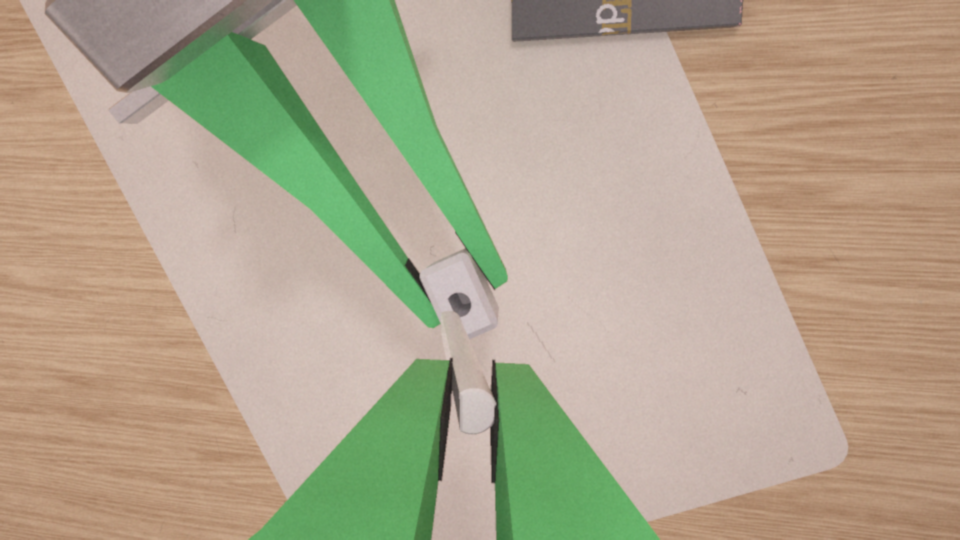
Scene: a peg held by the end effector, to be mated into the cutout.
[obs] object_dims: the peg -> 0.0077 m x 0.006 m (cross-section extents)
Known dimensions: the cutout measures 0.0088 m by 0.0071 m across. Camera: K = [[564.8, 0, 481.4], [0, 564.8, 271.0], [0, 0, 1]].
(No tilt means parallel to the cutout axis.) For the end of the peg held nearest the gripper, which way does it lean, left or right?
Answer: right

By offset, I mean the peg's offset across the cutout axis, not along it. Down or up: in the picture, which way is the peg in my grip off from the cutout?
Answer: down

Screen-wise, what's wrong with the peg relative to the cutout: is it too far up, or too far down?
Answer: It's too far down on the screen.

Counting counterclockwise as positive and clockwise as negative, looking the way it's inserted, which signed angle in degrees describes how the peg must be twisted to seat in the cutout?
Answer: 24°

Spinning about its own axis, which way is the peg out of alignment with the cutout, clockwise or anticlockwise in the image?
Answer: It's out clockwise.

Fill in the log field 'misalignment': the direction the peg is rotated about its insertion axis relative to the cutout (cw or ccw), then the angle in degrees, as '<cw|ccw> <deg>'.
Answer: cw 24

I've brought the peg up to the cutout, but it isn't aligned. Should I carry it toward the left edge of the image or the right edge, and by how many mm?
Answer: The right edge, 1 mm
